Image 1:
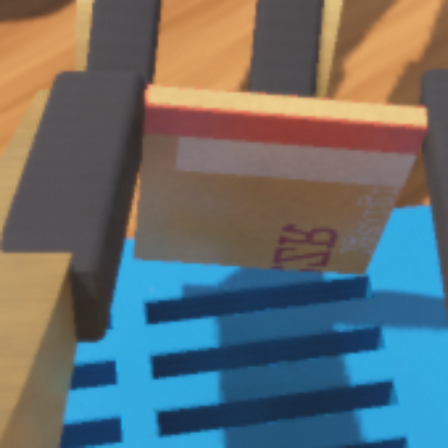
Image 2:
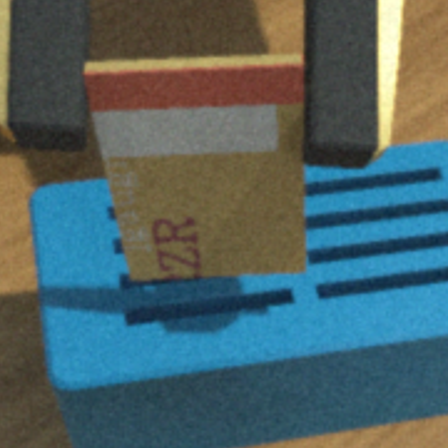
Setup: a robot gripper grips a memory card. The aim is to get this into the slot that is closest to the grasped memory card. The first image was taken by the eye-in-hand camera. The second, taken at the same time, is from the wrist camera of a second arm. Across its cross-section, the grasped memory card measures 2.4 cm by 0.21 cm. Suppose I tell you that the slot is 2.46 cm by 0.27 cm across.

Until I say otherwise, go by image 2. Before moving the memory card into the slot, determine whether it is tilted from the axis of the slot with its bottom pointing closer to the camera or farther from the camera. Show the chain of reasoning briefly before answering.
Bottom at (218,272)
30 mm back along its center line: (195,78)
If it were straight, that would be at (216,106)
The difference has a component of 30.7 px farther from the camera
At about 6.72 px/mm, that's 30.7 / 6.72 = 4.6 mm
Its top leans asin(4.6 / 30) = 9° that way, so its bottom points closer to the camera
So: Closer
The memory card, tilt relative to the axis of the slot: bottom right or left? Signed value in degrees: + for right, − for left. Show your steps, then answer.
Bottom at (218,272)
30 mm back along its center line: (195,78)
If it were straight, that would be at (216,106)
The difference has a component of 20.5 px left
At about 9.13 px/mm, that's 20.5 / 9.13 = 2.2 mm
Its top leans asin(2.2 / 30) = 4° that way, so its bottom points right
So: 4
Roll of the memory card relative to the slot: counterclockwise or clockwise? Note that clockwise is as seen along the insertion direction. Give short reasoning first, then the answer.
Across its bottom, its midline runs from (131,275) to (305,268)
Matched to the slot, that would run from (131,286) to (303,257)
So it's rolled about 10° clockwise
So: Clockwise
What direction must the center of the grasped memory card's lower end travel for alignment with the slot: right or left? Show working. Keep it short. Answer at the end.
Bottom at (218,272), slot at (209,305)
Gap along the axis ≈ 8.0 mm
Pushed straight in, it lands at (219,305)
Its miss has a component of 9.8 px right
Scale that way ≈ 6.91 px/mm
Offset = 9.8 / 6.91 = 1.4 mm
So: Left
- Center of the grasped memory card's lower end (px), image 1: (249,258)
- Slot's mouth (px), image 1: (260,298)
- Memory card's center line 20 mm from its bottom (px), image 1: (272,170)
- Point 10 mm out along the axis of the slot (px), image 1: (264,247)
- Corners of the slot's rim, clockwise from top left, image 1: (145,301), (369,274), (374,295), (147,323)
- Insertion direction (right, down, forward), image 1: [-0.07, 0.67, 0.74]
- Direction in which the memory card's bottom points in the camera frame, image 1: [-0.15, 0.54, 0.83]
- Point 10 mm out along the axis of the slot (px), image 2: (208,264)
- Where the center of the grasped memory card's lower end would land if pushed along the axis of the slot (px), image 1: (247,299)
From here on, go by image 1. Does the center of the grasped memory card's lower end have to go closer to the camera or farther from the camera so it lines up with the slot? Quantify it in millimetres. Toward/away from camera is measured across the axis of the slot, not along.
0.2 mm farther
